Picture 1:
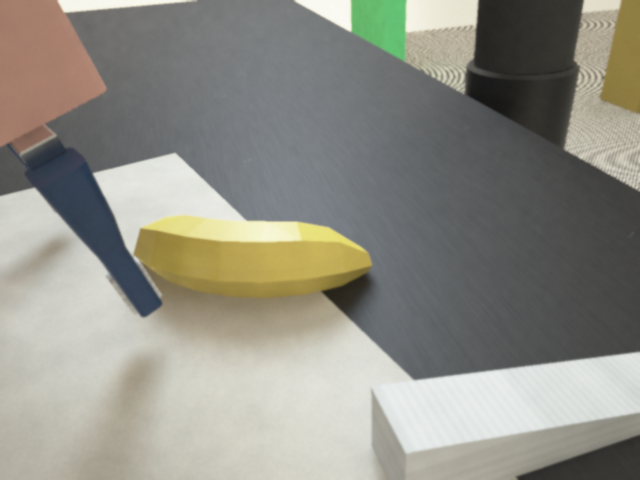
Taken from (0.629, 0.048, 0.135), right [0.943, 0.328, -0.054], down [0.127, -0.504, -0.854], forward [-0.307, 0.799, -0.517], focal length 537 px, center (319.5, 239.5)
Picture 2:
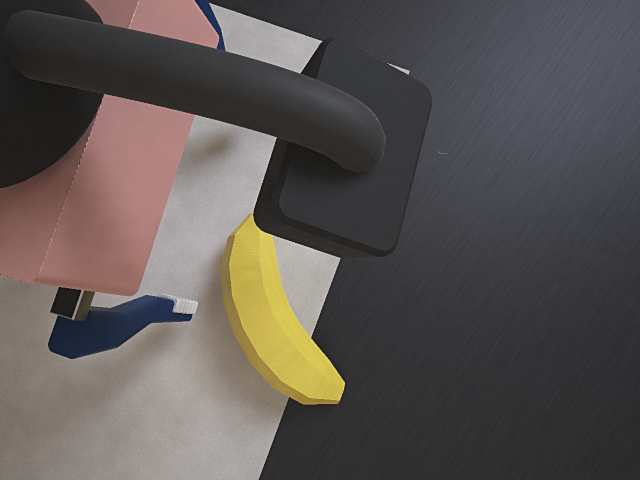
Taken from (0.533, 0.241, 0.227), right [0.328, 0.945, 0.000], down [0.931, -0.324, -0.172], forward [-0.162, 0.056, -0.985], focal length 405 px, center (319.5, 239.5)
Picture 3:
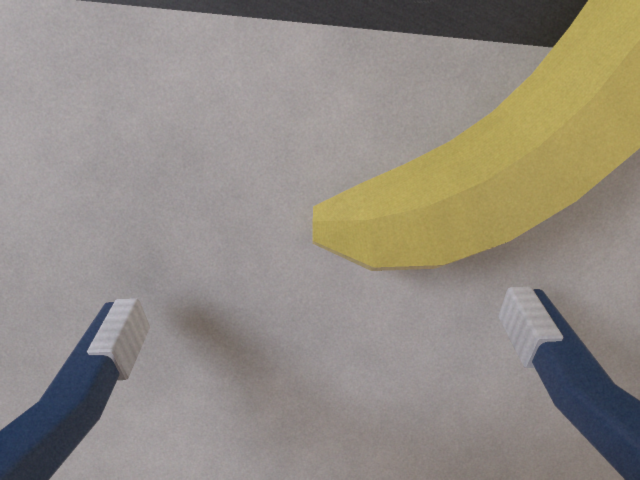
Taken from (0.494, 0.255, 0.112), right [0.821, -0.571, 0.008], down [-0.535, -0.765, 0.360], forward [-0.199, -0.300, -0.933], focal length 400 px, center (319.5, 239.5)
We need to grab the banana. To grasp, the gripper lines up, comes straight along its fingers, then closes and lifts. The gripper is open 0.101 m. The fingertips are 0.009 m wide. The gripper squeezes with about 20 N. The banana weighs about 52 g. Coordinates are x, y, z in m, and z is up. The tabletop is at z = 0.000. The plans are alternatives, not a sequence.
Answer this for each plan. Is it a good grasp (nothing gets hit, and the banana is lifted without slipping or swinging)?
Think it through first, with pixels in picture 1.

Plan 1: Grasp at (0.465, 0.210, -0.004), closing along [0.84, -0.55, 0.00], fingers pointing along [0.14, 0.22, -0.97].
Open fingertips: (85, 234) and (163, 327)
Their height above the table: -0.004 m
Way in: a finger hits the table at (69, 231).
Answer: No.

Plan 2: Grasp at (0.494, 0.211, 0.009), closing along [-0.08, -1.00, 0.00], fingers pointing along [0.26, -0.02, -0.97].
Open fingertips: (82, 328) and (228, 206)
Their height above the table: 0.009 m
Way in: clear.
The fingers overlap it by 0.016 m from their tips.
Width at the pads: 0.029 m
Once gripped, the pads press on it head-on.
Weight: about 52 g
Center of mass: (236, 255)
The pads can hold that.
Answer: Yes.

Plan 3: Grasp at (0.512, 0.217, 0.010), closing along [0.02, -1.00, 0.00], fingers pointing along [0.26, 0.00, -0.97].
Open fingertips: (144, 329) and (257, 203)
Their height above the table: 0.010 m
Way in: clear.
The fingers overlap it by 0.019 m from their tips.
Width at the pads: 0.033 m
Once gripped, the pads press on it about 5° from head-on.
Weight: about 52 g
Center of mass: (236, 255)
The pads can hold that.
Answer: Yes.

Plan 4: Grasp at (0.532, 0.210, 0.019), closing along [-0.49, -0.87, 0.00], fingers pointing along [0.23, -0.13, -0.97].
Open fingertips: (123, 306) and (331, 208)
Their height above the table: 0.019 m
Way in: clear.
The fingers overlap it by 0.010 m from their tips.
They meet a corner or a slope.
That's too steep for friction to hold.
Answer: No.

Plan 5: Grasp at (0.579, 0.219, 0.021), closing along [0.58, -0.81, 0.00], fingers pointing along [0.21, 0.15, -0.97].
Open fingertips: (320, 198) and (412, 333)
Their height above the table: 0.021 m
Way in: clear.
The fingers overlap it by 0.003 m from their tips.
They only catch its edge, so the first finger pushes it aside.
Answer: No.
